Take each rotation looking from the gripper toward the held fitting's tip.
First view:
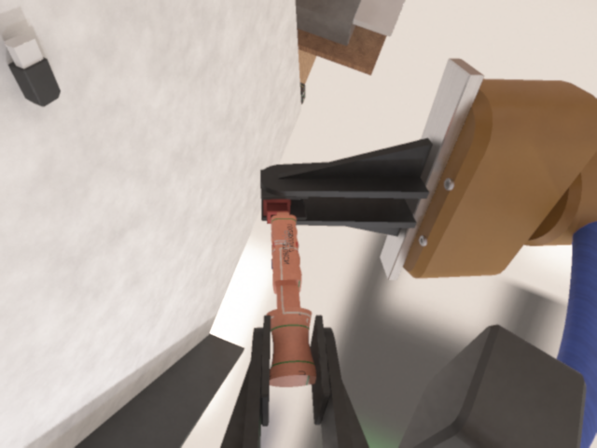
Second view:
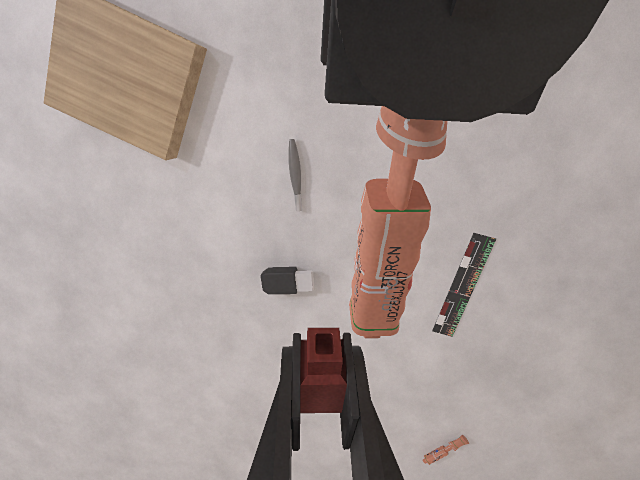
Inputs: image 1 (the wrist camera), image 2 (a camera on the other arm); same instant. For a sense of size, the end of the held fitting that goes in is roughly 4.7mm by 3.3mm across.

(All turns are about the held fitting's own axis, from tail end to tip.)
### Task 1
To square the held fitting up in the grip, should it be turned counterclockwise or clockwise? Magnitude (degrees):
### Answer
0°
